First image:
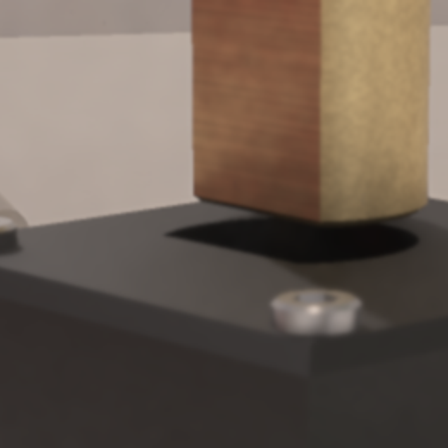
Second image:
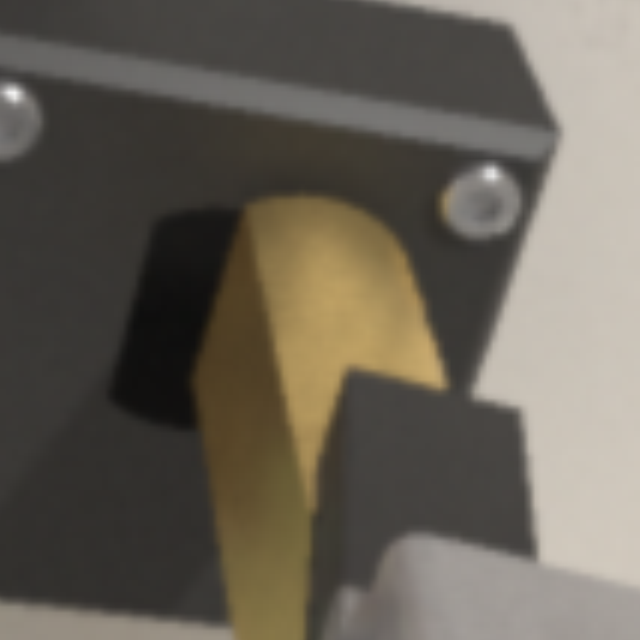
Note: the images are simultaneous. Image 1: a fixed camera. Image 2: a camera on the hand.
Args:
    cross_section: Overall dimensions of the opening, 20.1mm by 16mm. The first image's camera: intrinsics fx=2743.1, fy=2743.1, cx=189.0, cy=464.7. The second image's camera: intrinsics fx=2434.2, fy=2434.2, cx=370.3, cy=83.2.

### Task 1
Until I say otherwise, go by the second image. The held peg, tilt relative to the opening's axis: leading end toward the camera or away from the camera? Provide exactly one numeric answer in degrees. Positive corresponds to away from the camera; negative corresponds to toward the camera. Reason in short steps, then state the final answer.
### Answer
Leading end at [287, 301]
10 mm back along its center line: [304, 376]
If it were straight, that would be at [304, 375]
The difference has a component of 0.5 px away from the camera
At about 11.54 px/mm, that's 0.5 / 11.54 = 0.0 mm
Its tail end leans asin(0.0 / 10) = 0° that way
Answer: 0
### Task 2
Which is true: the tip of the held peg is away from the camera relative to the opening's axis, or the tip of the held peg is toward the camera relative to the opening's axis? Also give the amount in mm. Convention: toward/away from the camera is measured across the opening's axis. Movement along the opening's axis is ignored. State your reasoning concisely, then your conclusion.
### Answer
The second image: leading end at [287, 301], opening at [206, 321]
The first image: leading end at [307, 206], opening at [288, 239]
Let g be the gap along the axis, d the offset away from the second image's camera, and s the offset to the right in the second image
s ≈ 6.3 mm
In the second image it looks -0.5 mm out along the axis: 0.55 g + 0.84 d - 0.03 s = -0.5
In the first image it looks 2.6 mm out along the axis: 0.98 g - 0.08 d + 0.16 s = 2.6
Solving: g = 1.5 mm, d = -1.4 mm
Answer: Toward, 1.4 mm
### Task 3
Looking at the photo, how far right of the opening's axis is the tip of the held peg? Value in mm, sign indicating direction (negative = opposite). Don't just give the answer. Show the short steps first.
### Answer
Leading end at [287, 301], opening at [206, 321]
Gap along the axis ≈ 1.5 mm
Pushed straight in, it lands at [285, 290]
Its miss has a component of 83.4 px right
Scale that way ≈ 13.24 px/mm
Offset = 83.4 / 13.24 = 6.3 mm
Answer: 6.3
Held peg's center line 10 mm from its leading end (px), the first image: [307, 79]
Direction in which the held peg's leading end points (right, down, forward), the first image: [0.01, 0.96, 0.26]
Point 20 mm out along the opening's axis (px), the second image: [233, 480]
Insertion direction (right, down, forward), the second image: [-0.15, -0.46, 0.88]
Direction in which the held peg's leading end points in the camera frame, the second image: [-0.15, -0.46, 0.88]
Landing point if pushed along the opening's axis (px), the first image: [307, 225]
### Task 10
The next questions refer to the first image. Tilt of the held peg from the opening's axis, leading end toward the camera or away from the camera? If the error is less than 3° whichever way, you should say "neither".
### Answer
neither
